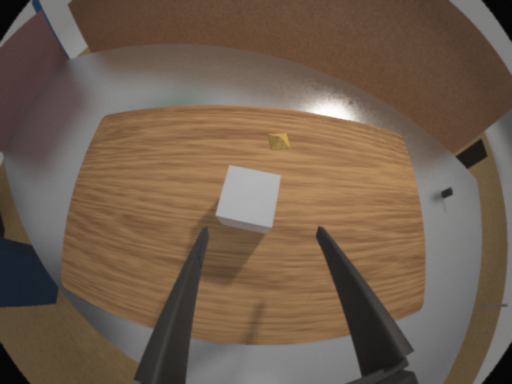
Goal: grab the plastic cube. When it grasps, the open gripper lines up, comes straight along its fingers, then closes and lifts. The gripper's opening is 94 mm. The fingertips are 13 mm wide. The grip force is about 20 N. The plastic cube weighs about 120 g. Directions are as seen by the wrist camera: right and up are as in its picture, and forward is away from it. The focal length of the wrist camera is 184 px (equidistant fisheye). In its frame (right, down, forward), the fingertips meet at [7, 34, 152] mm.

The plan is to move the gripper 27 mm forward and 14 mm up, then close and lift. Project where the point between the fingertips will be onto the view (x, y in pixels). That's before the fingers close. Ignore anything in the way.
[262, 213]

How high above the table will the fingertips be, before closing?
38 mm

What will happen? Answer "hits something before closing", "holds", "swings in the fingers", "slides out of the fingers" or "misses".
holds
